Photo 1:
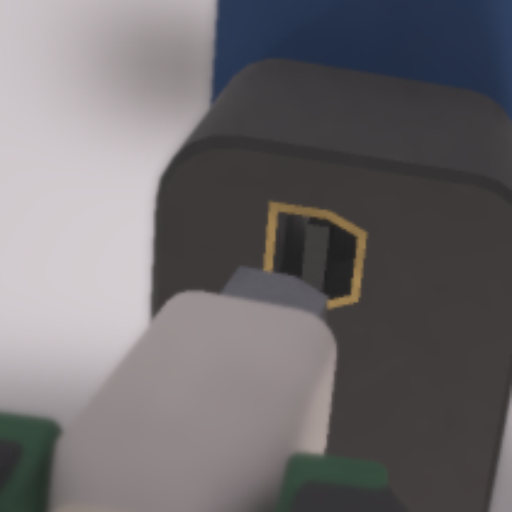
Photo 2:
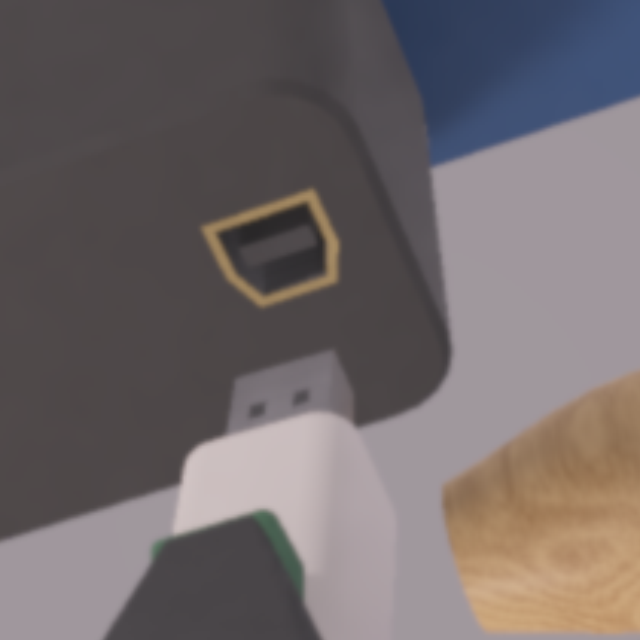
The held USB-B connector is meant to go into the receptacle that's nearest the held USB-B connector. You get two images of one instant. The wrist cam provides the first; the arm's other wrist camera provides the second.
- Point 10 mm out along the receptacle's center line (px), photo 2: [279, 321]
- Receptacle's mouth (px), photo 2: [278, 251]

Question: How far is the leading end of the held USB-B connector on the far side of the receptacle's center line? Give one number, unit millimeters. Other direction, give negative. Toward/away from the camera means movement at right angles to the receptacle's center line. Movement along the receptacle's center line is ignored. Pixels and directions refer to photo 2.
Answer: -1.6

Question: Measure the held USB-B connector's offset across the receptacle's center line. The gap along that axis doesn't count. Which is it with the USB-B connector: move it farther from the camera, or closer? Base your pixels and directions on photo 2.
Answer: Move it farther from the camera, 1.6 mm.

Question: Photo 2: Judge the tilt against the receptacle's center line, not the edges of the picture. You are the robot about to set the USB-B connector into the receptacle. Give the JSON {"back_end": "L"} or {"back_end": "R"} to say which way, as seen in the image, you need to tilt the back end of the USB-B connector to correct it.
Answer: {"back_end": "R"}

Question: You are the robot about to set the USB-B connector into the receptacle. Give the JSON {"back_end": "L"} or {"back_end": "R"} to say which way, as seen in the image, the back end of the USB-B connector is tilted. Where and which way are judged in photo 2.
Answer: {"back_end": "L"}
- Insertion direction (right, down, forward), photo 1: [-0.03, -0.48, 0.88]
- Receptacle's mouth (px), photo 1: [314, 260]

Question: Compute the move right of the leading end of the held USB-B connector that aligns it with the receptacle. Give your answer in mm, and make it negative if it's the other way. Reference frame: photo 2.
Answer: -1.7

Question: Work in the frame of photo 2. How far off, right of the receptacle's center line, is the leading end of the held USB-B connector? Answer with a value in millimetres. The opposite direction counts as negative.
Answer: 1.7
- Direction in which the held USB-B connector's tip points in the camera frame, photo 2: [0.04, -0.59, 0.81]
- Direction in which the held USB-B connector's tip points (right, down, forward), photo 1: [0.08, -0.50, 0.86]
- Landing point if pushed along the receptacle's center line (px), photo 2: [297, 235]
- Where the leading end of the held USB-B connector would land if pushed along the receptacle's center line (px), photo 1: [307, 237]
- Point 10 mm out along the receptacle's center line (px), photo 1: [304, 294]
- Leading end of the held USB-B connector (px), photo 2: [302, 399]
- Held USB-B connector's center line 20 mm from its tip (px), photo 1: [218, 430]
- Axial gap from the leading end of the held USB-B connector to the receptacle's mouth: 22.4 mm

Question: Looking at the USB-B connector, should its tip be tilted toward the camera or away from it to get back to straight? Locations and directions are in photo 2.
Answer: toward

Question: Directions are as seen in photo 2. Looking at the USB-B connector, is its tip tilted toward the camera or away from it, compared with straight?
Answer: away

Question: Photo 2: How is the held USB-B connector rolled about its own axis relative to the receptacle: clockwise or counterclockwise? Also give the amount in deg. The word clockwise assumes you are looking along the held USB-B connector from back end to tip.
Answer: 0.0°
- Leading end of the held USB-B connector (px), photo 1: [281, 319]
